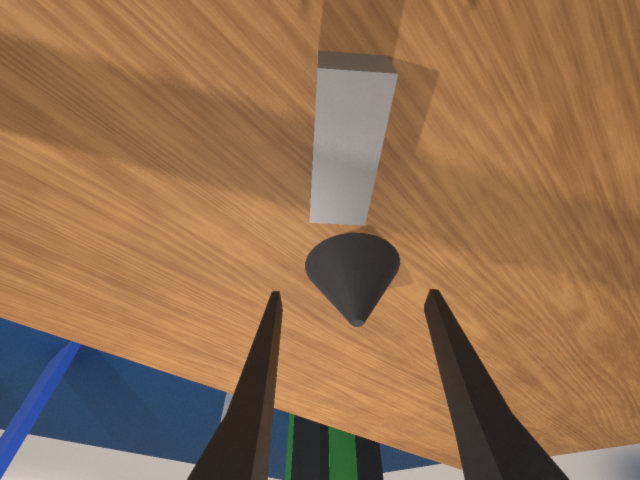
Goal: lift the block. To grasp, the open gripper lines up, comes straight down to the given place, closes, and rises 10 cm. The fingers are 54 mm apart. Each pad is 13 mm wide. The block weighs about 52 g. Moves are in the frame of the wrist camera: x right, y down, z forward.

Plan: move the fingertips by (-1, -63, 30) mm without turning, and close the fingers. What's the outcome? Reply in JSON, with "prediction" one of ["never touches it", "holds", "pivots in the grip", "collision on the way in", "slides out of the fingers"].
{"prediction": "holds"}
